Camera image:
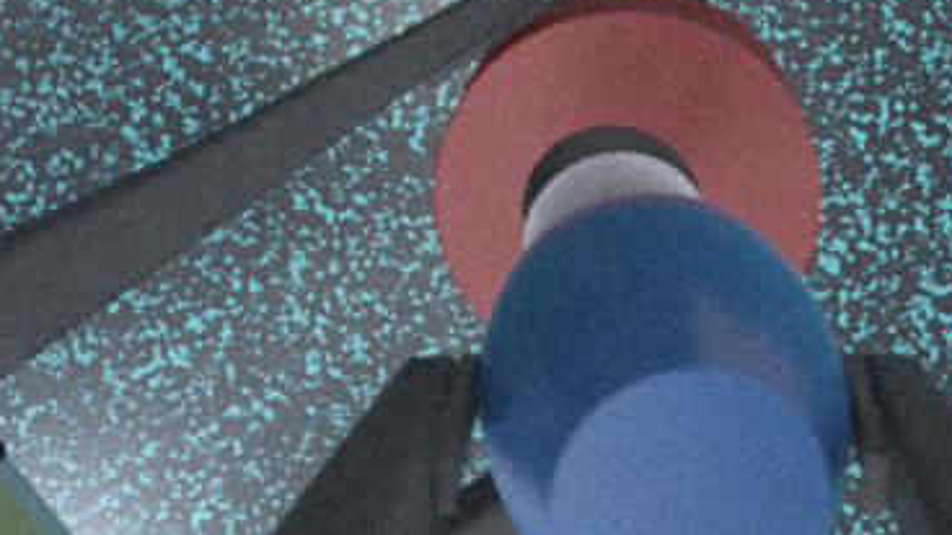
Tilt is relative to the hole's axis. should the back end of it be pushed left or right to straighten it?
left
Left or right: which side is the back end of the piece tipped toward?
Right
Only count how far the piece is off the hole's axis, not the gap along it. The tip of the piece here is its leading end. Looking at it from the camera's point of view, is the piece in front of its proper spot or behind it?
front
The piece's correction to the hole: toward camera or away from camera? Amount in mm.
Away from camera, 5.1 mm.
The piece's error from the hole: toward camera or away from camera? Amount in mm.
Toward camera, 5.1 mm.
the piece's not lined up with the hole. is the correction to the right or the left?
to the left
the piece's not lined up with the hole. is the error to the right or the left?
to the right
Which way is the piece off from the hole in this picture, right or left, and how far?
Right, 1.0 mm
